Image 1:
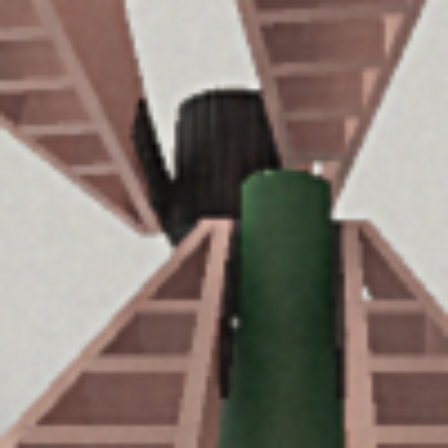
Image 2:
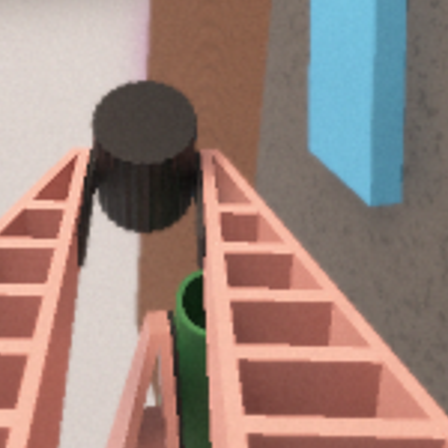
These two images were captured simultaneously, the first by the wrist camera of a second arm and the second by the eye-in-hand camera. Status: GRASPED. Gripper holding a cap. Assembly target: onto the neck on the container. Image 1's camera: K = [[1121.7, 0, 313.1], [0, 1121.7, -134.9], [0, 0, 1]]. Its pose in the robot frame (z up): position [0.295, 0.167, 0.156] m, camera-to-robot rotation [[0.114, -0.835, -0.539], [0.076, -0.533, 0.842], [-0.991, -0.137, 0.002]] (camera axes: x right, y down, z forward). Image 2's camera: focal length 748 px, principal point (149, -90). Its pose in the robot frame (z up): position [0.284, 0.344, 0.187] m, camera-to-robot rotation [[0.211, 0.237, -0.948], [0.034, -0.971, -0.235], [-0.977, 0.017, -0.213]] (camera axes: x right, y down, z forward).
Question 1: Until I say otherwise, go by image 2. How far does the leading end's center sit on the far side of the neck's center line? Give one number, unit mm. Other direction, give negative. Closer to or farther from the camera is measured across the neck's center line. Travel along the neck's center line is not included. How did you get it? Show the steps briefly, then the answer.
Image 2: leading end at (145, 189), neck at (210, 301)
Image 1: leading end at (230, 241), neck at (287, 185)
Let g be the gap along the axis, d the offset away from image 2's camera, and s the offset to the right in image 2
s ≈ -11.2 mm
In image 2 it looks 15.9 mm out along the axis: 0.47 g + 0.88 d + 0.08 s = 15.9
In image 1 it looks -7.3 mm out along the axis: 0.93 g - 0.35 d + 0.07 s = -7.3
Solving: g = 0.1 mm, d = 19.0 mm
Answer: 19.0
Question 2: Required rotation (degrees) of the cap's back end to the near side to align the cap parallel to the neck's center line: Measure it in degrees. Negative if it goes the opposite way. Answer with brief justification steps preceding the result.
If it were straight, the cap would be seen about 35° from end-on
It's seen about 35° from end-on
Its back end leans 35 - 35 = 0°
Answer: 0
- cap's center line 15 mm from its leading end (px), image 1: (235, 135)
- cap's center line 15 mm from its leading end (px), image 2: (144, 133)
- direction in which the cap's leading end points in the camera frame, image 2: [0.00, 0.82, 0.57]
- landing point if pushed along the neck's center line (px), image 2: (145, 189)
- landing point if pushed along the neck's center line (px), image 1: (230, 242)
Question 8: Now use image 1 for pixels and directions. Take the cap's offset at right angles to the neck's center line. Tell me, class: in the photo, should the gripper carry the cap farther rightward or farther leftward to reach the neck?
It should carry it farther rightward.
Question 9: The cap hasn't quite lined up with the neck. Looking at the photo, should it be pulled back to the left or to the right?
It should be pulled back to the right.
